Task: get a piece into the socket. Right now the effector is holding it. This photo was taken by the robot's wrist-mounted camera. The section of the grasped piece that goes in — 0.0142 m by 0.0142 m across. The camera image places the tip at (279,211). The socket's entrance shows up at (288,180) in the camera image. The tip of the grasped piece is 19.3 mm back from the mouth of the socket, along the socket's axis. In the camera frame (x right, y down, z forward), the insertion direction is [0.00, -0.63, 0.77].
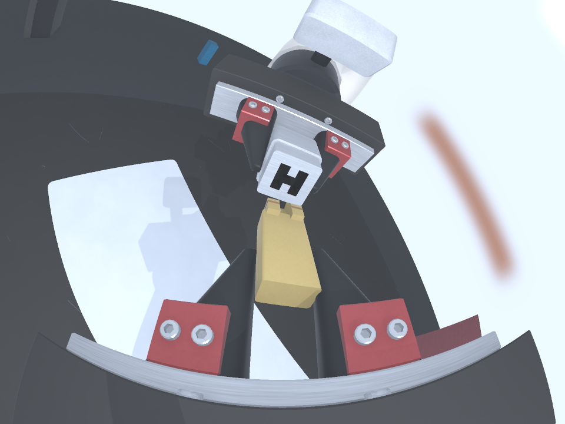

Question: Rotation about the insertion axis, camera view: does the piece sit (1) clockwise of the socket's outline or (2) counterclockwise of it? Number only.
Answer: 2
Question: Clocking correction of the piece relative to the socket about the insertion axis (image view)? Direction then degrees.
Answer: CW 5 deg
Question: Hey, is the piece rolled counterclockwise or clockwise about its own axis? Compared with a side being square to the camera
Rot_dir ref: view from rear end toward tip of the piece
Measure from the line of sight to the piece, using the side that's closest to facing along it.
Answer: clockwise
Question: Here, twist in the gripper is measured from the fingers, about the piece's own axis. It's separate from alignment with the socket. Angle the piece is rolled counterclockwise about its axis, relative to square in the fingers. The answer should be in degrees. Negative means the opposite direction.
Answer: -18
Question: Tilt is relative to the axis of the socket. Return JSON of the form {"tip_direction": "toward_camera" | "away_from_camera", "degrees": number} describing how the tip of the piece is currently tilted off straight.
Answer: {"tip_direction": "away_from_camera", "degrees": 9}
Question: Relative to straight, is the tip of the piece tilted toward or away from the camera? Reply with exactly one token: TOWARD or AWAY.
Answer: AWAY
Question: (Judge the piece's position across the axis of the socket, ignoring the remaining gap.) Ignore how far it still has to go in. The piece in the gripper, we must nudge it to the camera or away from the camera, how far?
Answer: To the camera, 3.7 mm.
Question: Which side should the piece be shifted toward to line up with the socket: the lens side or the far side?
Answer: the lens side
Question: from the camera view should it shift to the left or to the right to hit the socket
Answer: to the right
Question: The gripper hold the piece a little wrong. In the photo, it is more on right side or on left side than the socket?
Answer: Left side
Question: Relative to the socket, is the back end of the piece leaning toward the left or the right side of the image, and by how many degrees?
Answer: Toward the right side, 4 degrees
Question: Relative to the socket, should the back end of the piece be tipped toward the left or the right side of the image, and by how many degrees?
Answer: Toward the left side, 4 degrees
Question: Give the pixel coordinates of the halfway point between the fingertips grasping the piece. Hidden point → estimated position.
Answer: (283,252)
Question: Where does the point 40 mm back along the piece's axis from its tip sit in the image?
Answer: (286,282)
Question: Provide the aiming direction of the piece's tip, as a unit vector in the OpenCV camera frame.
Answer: [-0.07, -0.51, 0.86]
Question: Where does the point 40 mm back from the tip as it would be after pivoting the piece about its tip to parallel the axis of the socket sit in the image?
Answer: (277,294)
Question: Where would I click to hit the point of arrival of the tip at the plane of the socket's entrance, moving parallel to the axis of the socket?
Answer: (279,186)
